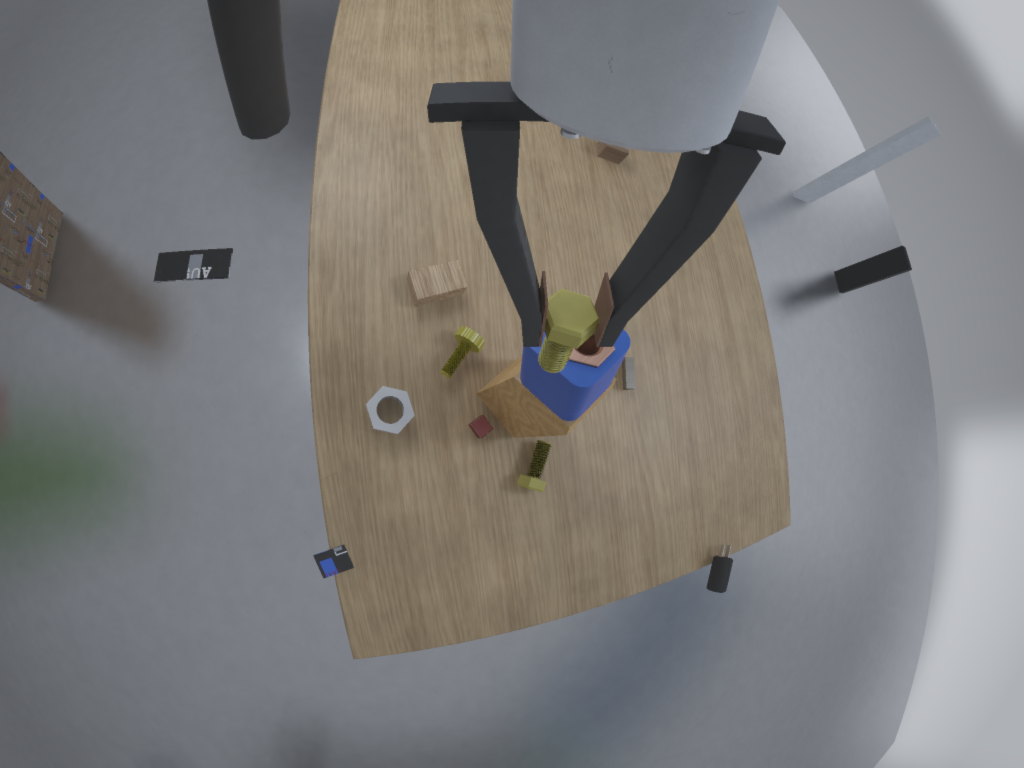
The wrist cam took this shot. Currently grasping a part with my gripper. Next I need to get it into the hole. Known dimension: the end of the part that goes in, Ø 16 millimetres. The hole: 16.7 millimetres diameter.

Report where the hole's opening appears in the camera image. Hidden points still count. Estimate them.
(587, 341)
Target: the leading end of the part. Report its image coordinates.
(551, 361)
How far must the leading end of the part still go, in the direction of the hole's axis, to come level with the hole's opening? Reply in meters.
0.0131 m
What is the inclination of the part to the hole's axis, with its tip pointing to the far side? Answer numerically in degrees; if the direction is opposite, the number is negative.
-2
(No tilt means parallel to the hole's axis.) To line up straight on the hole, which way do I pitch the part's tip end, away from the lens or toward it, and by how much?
Away from the lens, 2°
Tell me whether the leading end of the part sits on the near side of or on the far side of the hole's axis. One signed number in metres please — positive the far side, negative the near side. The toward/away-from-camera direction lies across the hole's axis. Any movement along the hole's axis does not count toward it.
-0.0278
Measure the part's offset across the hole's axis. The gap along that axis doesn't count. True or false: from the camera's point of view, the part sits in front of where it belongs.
True
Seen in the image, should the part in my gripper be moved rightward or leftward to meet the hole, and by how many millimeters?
Rightward, 16.9 mm
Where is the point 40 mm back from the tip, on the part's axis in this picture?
(568, 320)
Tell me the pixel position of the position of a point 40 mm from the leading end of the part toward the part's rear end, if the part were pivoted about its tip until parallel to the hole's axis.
(561, 320)
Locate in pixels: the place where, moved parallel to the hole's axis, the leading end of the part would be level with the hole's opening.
(549, 371)
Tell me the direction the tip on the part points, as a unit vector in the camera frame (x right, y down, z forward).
[-0.11, 0.45, 0.89]
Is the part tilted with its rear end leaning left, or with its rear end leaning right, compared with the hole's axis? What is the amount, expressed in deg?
Right, 5°
